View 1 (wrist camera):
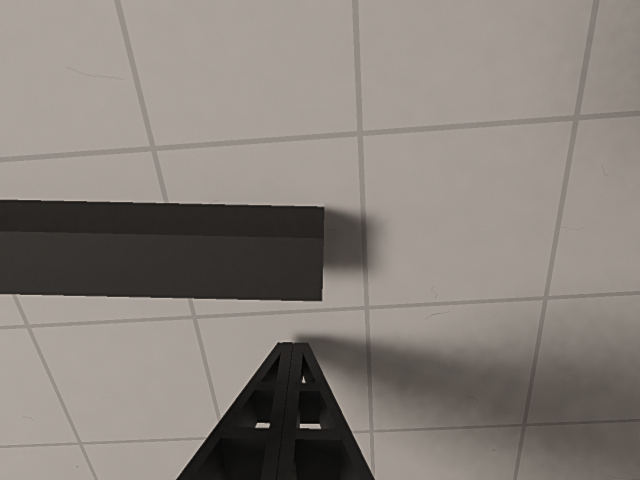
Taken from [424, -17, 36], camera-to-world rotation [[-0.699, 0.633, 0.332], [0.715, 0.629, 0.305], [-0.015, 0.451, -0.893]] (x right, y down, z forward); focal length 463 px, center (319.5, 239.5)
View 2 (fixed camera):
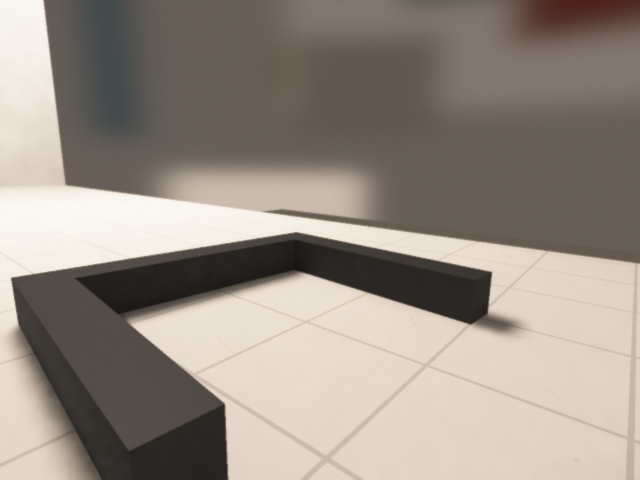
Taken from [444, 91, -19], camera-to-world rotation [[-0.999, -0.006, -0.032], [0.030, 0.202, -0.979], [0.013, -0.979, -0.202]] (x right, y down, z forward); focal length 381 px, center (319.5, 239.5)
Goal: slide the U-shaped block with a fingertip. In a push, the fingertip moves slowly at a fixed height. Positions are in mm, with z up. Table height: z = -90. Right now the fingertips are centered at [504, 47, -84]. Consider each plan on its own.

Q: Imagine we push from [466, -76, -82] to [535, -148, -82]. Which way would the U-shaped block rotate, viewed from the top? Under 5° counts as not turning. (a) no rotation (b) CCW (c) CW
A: a

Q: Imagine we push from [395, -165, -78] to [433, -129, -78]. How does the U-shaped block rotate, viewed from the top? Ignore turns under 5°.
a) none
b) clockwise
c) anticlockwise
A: a

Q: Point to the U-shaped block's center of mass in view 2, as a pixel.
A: [241, 286]

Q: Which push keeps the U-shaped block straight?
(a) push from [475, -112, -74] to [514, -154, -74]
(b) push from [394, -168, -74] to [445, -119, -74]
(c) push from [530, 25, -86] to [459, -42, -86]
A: (b)

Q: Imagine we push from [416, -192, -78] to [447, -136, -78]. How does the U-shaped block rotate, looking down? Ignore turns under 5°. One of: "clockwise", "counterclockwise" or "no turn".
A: no turn

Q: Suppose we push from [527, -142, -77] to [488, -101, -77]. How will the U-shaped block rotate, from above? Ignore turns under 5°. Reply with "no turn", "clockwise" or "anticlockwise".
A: no turn

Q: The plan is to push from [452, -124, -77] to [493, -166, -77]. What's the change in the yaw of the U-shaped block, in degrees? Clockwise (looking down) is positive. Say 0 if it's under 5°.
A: -16

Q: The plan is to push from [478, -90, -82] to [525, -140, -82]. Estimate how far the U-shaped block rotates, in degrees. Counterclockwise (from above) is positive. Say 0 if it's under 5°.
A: 0
